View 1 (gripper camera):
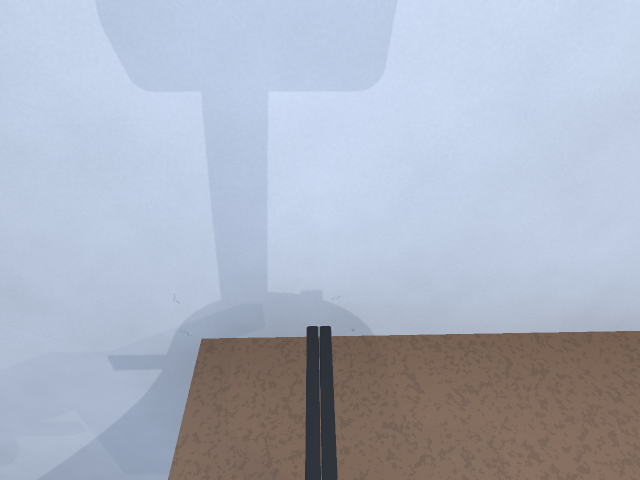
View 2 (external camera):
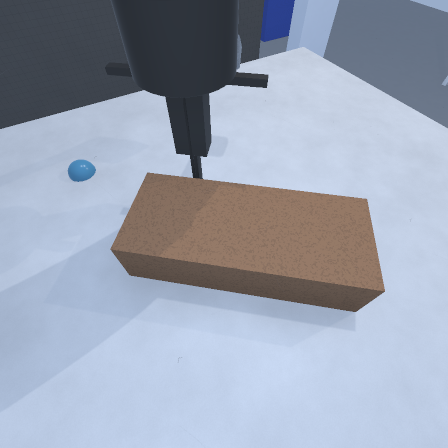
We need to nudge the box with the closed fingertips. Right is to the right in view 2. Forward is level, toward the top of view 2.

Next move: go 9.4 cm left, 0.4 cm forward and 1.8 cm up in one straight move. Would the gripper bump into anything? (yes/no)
no
